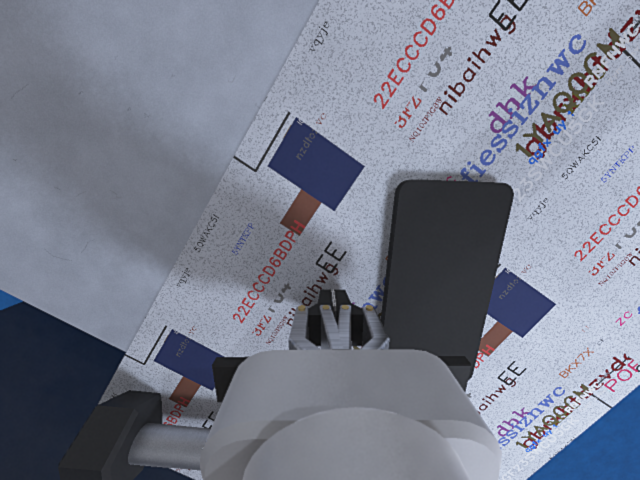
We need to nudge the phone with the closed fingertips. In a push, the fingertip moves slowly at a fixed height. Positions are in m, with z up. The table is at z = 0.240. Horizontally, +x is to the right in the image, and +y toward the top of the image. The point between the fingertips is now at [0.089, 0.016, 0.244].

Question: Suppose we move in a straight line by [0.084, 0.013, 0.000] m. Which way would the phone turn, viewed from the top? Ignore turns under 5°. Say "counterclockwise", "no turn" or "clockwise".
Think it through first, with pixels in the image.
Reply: The push goes from [332, 303] to [445, 287].
In the image, it goes mostly right.
The center of mass is at [436, 289].
The push's line passes through the center of mass.
Pushing right, through the center of mass, slides it with almost no turn.
Answer: no turn

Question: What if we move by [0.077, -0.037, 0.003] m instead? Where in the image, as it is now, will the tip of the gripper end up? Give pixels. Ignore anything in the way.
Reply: [429, 347]
